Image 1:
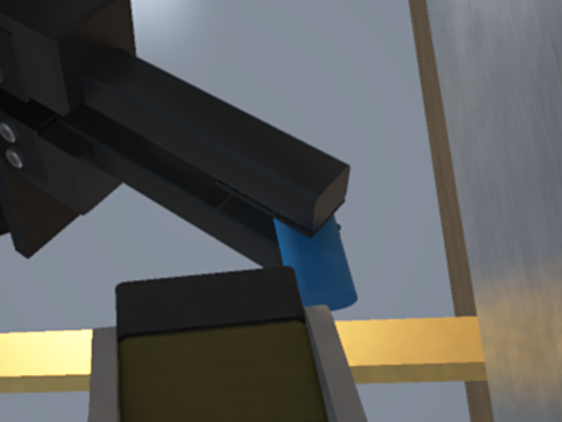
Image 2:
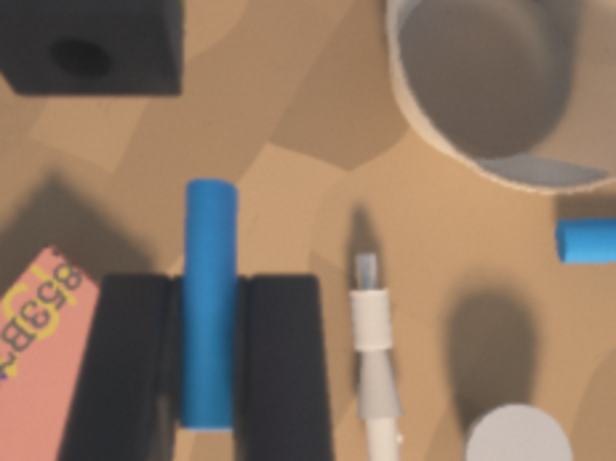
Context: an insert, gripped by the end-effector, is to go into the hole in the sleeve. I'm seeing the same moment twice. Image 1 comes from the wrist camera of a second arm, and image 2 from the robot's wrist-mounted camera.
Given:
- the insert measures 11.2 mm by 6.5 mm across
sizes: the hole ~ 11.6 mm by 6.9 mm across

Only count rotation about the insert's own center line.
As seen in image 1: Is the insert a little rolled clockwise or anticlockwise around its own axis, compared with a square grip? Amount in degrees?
clockwise, 6°
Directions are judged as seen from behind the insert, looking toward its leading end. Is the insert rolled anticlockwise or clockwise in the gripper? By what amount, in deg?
anticlockwise, 6°
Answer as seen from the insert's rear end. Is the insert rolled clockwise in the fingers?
no
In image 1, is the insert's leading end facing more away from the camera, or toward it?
toward
